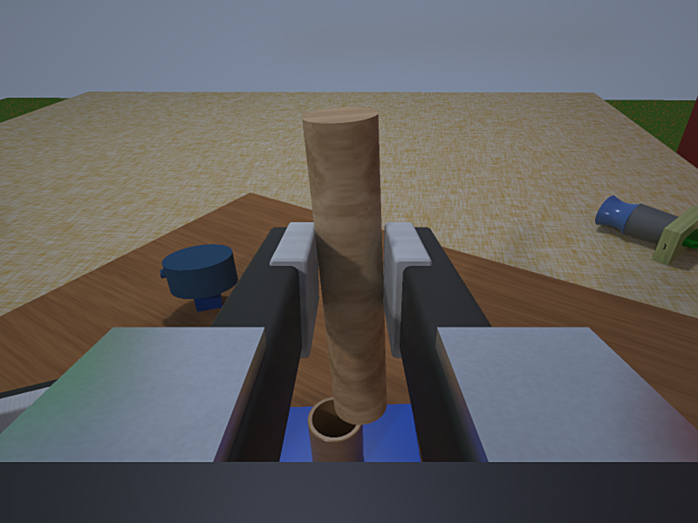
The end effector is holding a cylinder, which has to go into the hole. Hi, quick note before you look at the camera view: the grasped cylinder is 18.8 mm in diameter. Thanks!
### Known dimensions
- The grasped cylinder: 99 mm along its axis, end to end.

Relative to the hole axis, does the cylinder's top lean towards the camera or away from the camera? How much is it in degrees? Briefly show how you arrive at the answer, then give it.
If it were straight, the cylinder would be seen about 40° from end-on
It's seen about 43° from end-on
Its top leans 43 - 40 = 3° away from the camera, so its tip points towards the camera
=> away, 3 degrees

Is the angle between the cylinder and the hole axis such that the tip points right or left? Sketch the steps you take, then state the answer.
Tip at (360, 403)
50 mm back along its center line: (352, 285)
If it were straight, that would be at (357, 290)
The difference has a component of 5.2 px left
At about 3.35 px/mm, that's 5.2 / 3.35 = 1.6 mm
Its top leans asin(1.6 / 50) = 2° that way, so its tip points right
=> right

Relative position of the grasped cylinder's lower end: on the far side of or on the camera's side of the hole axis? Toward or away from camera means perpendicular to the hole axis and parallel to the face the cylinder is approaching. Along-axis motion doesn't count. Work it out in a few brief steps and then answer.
Tip at (360, 403), hole at (335, 417)
Gap along the axis ≈ 23.6 mm
Pushed straight in, it lands at (361, 444)
Its miss has a component of 28.6 px towards the camera
Scale that way ≈ 2.13 px/mm
Offset = 28.6 / 2.13 = 13.4 mm
=> camera's side

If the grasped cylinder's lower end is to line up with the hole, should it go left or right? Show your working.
Tip at (360, 403), hole at (335, 417)
Gap along the axis ≈ 23.6 mm
Pushed straight in, it lands at (361, 444)
Its miss has a component of 25.1 px right
Scale that way ≈ 2.52 px/mm
Offset = 25.1 / 2.52 = 10.0 mm
=> left

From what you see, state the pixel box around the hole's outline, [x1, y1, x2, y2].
[311, 399, 358, 437]

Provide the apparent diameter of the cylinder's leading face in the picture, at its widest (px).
52 px

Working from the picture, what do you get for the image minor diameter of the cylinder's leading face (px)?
40 px

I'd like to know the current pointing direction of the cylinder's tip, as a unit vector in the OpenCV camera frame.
[0.06, 0.86, 0.50]

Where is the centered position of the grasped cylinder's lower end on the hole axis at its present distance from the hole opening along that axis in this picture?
(332, 377)
